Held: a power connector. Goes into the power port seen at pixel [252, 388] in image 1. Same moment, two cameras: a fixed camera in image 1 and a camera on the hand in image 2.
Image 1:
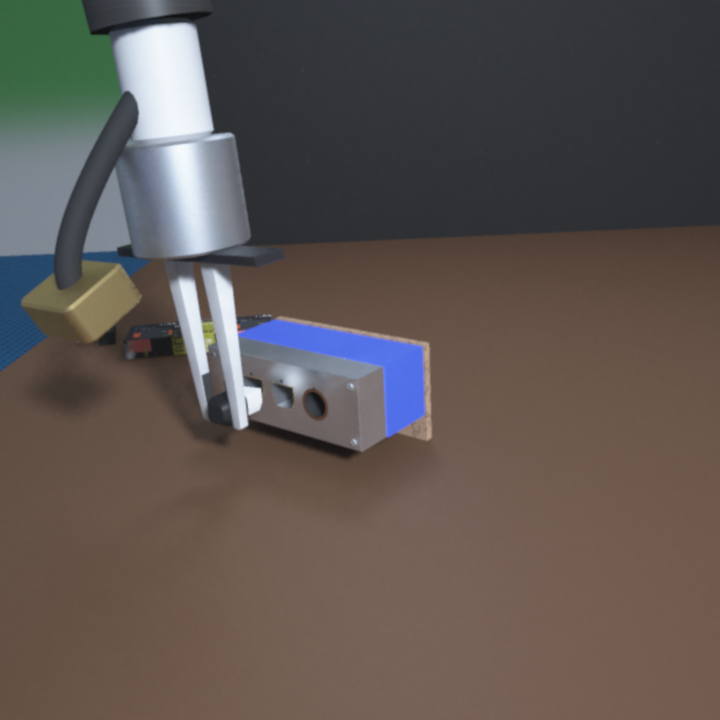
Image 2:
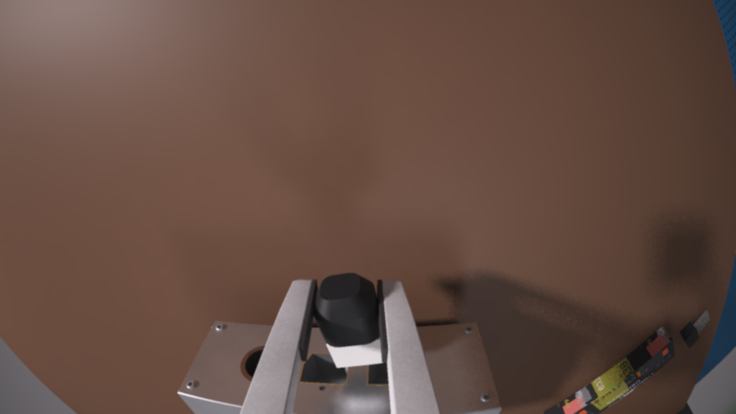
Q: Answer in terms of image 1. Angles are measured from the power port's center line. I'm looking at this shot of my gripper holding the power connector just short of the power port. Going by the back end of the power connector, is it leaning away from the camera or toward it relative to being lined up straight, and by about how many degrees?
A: Toward the camera, 8°

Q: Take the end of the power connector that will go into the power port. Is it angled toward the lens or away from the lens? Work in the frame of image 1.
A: Away from the lens

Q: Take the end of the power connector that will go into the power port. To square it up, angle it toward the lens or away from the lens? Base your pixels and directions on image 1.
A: Toward the lens

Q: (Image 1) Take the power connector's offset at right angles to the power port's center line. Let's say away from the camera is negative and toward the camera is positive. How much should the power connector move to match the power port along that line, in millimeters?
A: -10.6 mm

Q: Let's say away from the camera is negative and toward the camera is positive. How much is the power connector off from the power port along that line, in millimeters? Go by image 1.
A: +10.6 mm

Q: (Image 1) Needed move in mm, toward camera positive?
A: -10.6 mm

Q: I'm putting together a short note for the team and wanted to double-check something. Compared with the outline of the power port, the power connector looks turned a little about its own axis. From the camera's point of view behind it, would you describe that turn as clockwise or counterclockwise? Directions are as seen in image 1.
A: Counterclockwise

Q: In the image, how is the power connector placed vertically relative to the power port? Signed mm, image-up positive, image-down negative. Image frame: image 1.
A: -5.3 mm
